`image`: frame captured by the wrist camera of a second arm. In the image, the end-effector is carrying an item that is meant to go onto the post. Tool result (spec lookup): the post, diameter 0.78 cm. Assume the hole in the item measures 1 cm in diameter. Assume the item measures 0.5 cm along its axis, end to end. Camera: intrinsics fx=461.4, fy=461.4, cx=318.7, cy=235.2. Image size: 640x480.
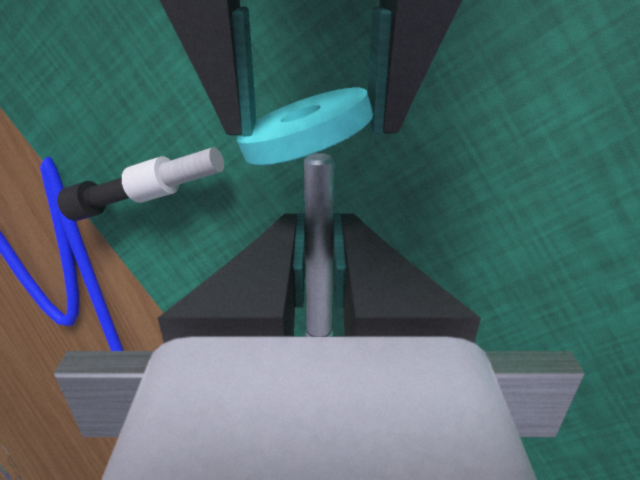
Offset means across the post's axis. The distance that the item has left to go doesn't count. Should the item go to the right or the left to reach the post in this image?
The right
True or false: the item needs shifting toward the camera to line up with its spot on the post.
False
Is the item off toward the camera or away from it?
toward
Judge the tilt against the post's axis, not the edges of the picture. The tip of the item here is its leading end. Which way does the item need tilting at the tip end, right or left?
Left
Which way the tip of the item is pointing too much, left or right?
It points too much to the right.
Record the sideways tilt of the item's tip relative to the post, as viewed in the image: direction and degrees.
Right, 19°
